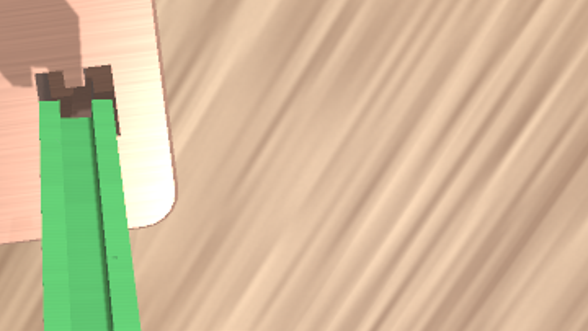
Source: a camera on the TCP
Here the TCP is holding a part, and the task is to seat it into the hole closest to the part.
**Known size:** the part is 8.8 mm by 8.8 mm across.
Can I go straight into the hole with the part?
No. Tilt the part's tail end 4° to the left and 11° nearer to the camera, pivoting on its leading end. Twist it 8° anticlockwise, as seen from its tail end. Shift the part 0.9 mm further from the camera. Then push it straight in.

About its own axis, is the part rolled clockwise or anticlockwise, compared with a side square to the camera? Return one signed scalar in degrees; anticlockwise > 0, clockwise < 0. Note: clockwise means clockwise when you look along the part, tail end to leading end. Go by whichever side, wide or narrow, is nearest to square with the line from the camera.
-3

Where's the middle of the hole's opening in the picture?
(78, 105)

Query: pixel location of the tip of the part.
(75, 131)

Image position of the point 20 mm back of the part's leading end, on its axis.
(82, 229)

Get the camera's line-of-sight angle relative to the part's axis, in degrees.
32

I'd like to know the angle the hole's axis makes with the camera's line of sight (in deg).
20

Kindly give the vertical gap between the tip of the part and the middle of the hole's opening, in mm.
11.8

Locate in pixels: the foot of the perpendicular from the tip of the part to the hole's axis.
(75, 138)

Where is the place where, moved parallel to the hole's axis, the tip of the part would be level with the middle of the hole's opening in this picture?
(77, 99)

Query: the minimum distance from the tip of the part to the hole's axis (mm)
0.9
